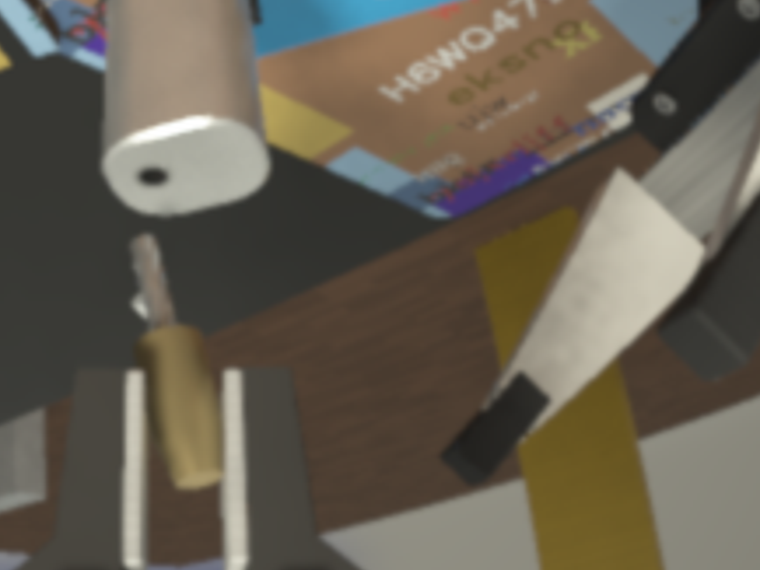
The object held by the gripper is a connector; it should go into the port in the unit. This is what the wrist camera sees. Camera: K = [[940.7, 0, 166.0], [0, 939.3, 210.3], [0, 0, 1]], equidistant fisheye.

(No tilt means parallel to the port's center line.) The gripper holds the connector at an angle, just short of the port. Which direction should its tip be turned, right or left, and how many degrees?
Right, 11 degrees
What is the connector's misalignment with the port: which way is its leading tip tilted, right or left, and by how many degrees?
Left, 11 degrees
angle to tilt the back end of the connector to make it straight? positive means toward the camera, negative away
+2°
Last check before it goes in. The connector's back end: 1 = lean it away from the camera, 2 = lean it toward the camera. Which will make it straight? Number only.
2
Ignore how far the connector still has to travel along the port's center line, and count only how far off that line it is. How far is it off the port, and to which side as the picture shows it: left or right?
2 mm to the left
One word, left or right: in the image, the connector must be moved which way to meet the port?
right
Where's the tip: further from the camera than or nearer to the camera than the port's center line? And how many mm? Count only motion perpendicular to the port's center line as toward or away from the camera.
further, 2 mm
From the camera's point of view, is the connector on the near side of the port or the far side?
The far side.
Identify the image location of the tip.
(142, 240)
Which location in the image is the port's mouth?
(153, 176)
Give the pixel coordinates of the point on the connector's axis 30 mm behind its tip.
(185, 418)
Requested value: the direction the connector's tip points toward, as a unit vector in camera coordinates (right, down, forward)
[-0.21, -0.81, 0.55]
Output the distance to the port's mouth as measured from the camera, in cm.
14.9 cm
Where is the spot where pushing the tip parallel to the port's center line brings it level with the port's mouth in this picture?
(141, 185)
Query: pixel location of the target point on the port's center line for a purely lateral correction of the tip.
(154, 231)
